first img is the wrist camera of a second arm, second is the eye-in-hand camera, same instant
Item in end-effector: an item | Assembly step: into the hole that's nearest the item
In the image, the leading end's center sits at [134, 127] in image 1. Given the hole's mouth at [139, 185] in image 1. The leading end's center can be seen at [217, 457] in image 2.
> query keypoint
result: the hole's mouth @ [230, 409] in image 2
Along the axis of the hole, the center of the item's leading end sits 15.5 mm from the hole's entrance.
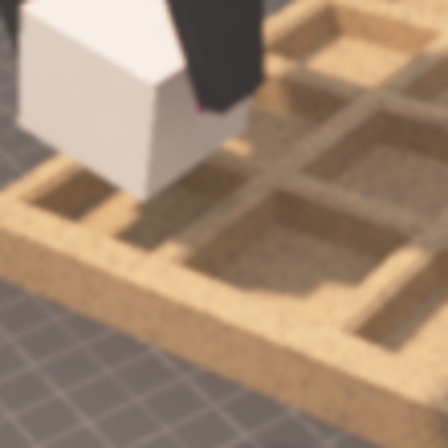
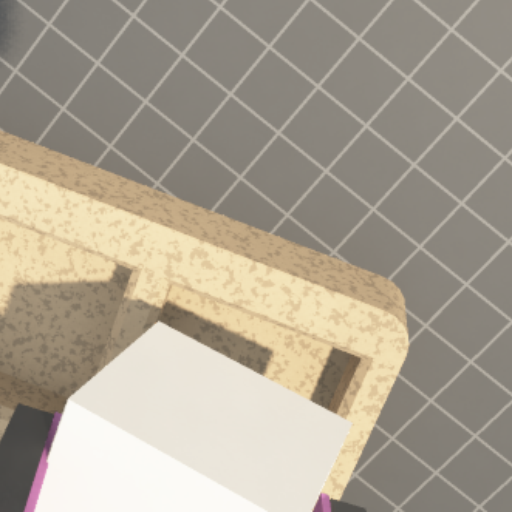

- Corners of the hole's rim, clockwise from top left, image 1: [25, 198], [130, 129], [251, 172], [150, 249]
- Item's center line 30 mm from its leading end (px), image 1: [144, 17]
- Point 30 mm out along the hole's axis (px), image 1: [127, 71]
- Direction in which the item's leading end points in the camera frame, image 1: [-0.16, 0.72, 0.68]
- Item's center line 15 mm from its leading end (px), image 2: [183, 503]
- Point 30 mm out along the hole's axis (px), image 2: [204, 510]
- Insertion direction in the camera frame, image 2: [0.13, -0.26, 0.96]
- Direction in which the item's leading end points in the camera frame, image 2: [0.33, -0.17, 0.93]
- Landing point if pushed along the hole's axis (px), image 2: [229, 409]
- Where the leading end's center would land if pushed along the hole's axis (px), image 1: [140, 185]
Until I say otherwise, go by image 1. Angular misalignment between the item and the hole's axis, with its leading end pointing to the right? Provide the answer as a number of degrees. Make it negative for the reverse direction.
-9
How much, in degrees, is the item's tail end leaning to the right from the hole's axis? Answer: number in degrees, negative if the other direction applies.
9
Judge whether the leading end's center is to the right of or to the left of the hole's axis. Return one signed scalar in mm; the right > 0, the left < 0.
0
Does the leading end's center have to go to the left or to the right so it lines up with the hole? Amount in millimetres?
0 mm
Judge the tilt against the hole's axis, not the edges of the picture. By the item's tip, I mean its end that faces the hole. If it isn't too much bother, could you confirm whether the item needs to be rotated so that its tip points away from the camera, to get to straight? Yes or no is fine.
No
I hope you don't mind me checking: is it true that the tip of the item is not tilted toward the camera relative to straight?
Yes
